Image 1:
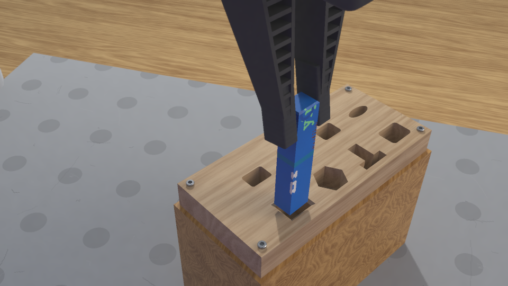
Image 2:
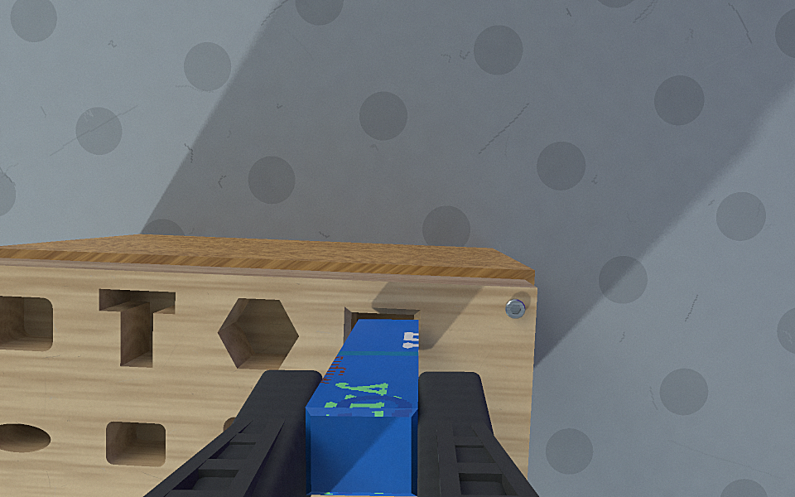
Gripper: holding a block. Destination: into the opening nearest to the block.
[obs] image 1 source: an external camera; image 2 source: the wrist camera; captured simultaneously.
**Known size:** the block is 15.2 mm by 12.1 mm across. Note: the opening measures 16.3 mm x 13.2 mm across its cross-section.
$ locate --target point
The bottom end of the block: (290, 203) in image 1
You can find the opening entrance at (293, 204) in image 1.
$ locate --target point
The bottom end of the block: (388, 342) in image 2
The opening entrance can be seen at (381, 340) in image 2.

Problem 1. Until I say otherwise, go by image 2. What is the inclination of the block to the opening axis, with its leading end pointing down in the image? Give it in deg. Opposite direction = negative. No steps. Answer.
1

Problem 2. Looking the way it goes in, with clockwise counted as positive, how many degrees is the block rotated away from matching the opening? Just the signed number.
-2

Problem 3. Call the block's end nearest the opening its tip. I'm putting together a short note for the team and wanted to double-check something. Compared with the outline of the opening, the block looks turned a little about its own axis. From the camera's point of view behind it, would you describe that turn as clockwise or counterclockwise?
Counterclockwise

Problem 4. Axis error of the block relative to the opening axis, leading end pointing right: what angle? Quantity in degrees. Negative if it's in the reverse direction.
0

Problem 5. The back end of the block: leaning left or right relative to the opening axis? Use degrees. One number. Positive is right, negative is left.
0

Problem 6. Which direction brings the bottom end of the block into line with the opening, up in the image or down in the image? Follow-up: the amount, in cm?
0.02 cm up

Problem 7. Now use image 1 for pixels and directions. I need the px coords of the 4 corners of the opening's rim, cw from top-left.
(275, 205), (294, 191), (311, 203), (291, 217)

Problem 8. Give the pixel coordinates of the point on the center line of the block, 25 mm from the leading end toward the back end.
(293, 172)

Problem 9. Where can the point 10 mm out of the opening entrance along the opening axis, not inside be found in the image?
(294, 192)

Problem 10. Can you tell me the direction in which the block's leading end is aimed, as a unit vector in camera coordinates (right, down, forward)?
[-0.02, 0.75, 0.66]

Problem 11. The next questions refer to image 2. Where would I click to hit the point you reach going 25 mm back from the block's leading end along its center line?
(382, 366)

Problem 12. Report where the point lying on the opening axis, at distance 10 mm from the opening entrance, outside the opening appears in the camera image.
(378, 349)

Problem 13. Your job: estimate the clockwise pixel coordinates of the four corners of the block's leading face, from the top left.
(362, 322), (415, 322), (415, 362), (362, 362)

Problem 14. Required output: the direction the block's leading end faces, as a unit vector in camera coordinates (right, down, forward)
[0.04, -0.05, 1.00]

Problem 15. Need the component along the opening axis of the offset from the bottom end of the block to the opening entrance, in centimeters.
0.19

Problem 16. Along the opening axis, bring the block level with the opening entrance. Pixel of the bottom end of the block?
(389, 340)

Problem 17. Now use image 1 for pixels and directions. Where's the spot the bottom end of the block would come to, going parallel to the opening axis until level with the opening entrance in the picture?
(290, 205)
